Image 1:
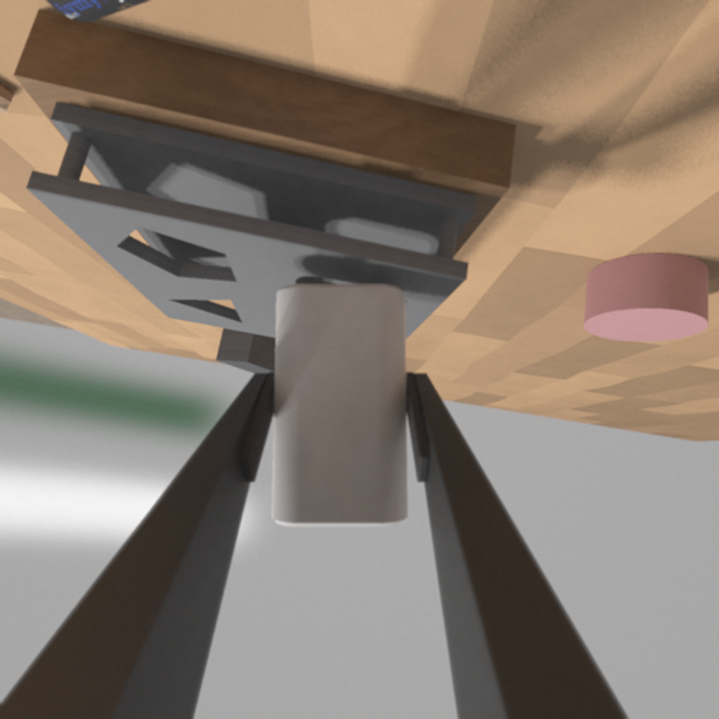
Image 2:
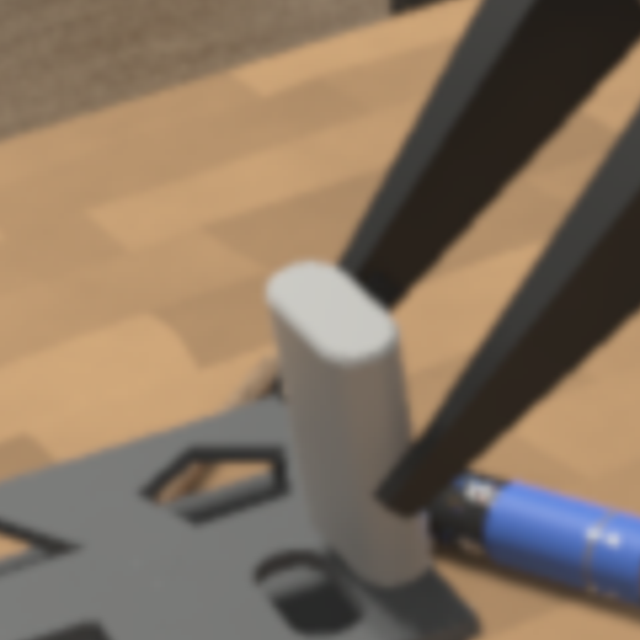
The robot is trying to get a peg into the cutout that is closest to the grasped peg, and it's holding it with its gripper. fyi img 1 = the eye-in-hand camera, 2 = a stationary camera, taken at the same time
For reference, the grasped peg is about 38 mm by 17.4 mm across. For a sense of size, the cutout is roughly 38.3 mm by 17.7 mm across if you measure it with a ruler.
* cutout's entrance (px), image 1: [351, 292]
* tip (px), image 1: [341, 291]
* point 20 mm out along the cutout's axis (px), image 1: [341, 349]
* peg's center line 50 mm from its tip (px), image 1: [340, 463]
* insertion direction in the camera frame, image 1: [0.16, -0.97, 0.20]
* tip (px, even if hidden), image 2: [368, 536]
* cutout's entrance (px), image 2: [308, 592]
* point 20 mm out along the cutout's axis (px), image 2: [295, 516]
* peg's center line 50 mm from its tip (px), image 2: [340, 365]
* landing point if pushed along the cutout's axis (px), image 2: [371, 560]
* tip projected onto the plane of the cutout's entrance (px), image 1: [344, 271]
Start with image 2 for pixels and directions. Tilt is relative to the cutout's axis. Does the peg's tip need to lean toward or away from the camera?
It needs to lean toward the camera.
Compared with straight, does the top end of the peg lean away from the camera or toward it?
toward
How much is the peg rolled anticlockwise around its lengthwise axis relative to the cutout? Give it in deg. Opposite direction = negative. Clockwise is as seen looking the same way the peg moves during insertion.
+7
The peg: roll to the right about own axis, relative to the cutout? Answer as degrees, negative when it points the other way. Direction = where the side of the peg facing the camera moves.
+7
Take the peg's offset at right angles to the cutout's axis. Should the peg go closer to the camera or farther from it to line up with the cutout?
Closer
